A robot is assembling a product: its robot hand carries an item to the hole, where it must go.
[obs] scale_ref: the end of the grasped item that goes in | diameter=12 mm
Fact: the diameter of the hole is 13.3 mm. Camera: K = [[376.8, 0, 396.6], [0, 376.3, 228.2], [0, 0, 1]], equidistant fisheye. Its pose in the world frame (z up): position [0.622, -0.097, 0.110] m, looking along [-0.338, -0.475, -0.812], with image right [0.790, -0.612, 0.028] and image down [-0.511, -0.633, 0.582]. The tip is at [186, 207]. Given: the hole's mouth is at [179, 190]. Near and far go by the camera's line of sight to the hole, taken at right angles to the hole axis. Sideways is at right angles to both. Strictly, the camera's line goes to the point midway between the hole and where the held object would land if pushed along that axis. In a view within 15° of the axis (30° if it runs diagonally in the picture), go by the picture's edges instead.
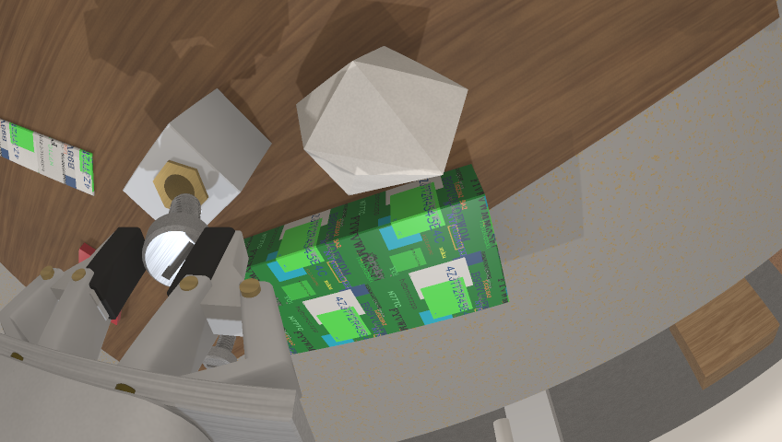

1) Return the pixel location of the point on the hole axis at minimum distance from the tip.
[173, 197]

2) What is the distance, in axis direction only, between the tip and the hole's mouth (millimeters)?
5 mm

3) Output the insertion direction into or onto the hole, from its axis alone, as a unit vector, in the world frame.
[0.00, 0.00, -1.00]

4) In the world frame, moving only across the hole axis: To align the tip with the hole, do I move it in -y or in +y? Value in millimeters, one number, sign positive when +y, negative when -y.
6

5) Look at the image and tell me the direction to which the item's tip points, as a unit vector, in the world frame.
[-0.30, 0.20, -0.93]

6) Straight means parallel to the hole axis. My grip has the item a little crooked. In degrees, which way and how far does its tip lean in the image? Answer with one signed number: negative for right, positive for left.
12°

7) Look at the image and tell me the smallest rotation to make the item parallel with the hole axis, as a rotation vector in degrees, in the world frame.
[-12, -18, 0]

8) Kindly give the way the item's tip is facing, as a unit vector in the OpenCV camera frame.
[-0.39, -0.52, 0.76]

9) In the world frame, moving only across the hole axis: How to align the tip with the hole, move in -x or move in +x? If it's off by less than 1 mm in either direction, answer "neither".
neither

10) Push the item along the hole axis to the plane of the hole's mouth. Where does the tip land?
[191, 200]

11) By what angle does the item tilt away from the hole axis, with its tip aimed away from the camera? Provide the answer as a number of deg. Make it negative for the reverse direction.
18
